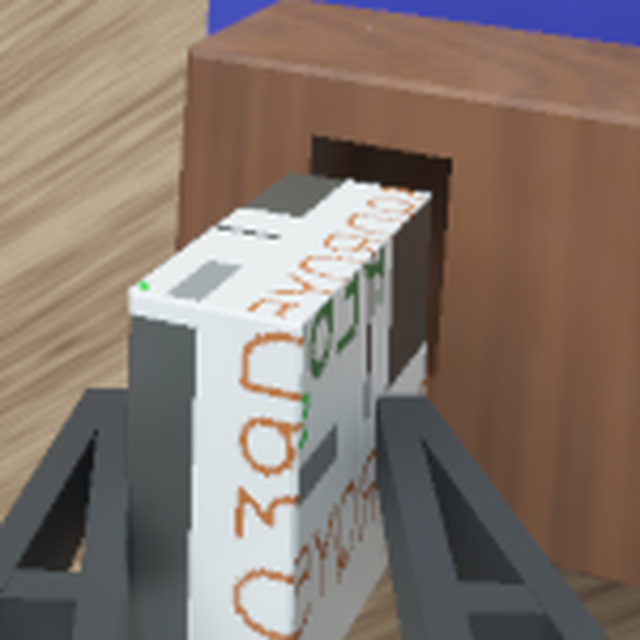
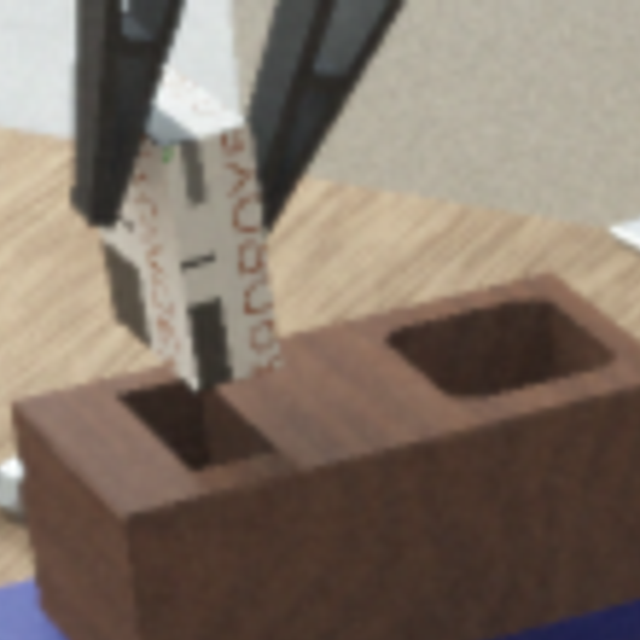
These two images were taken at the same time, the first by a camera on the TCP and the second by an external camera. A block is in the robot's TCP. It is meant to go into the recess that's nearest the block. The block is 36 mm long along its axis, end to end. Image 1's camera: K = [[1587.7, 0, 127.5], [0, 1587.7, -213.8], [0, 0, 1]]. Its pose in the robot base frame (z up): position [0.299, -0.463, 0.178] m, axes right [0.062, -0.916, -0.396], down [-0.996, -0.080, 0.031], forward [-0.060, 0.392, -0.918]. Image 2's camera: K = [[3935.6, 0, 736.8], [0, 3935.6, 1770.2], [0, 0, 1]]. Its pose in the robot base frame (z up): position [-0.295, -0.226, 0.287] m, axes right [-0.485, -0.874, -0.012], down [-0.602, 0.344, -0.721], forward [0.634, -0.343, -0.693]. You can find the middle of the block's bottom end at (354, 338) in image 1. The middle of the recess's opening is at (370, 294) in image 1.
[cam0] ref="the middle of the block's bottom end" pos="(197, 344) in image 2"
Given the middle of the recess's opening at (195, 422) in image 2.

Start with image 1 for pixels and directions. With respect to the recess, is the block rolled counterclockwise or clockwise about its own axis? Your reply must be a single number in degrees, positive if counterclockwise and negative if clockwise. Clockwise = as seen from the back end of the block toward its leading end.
2
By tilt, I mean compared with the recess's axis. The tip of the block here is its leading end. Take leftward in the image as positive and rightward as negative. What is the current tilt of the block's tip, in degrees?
-2°
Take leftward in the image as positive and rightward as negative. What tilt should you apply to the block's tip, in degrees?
2°
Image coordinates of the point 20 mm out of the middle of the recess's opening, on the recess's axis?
(312, 367)
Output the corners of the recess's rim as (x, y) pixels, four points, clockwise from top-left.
(312, 134), (452, 158), (429, 457), (291, 423)
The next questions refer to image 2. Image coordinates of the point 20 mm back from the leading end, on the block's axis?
(177, 211)
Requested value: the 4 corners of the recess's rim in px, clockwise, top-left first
(113, 395), (199, 374), (280, 450), (191, 472)
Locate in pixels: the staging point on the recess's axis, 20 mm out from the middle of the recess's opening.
(181, 291)
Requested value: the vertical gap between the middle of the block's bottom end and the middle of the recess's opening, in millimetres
11.7
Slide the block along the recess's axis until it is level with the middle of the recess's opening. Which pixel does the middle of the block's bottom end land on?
(205, 420)
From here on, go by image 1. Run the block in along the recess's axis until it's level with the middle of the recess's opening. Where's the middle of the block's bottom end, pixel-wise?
(385, 297)
